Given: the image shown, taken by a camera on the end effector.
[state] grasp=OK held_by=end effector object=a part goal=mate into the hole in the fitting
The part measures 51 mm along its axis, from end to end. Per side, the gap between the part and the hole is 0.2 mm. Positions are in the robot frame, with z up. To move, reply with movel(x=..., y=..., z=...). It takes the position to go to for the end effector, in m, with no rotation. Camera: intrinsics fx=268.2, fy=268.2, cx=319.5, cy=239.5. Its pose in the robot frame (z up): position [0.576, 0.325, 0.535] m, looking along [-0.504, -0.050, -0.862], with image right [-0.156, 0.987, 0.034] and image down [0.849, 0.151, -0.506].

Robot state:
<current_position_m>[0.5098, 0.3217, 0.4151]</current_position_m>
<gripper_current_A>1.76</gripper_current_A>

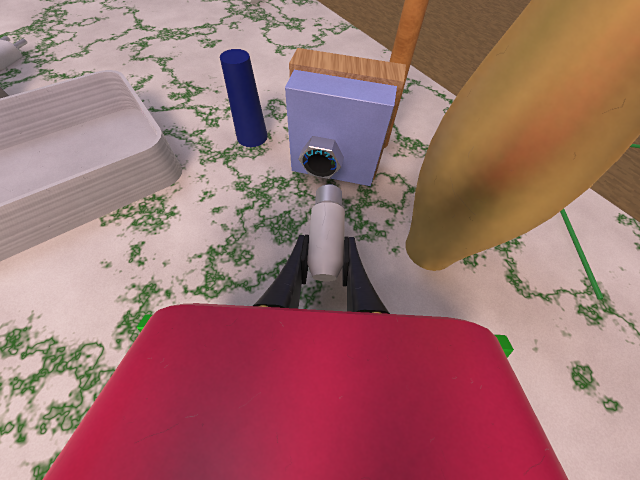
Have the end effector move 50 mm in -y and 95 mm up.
movel(x=0.5098, y=0.2717, z=0.5101)
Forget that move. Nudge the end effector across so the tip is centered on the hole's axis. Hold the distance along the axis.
movel(x=0.5091, y=0.3119, z=0.4148)
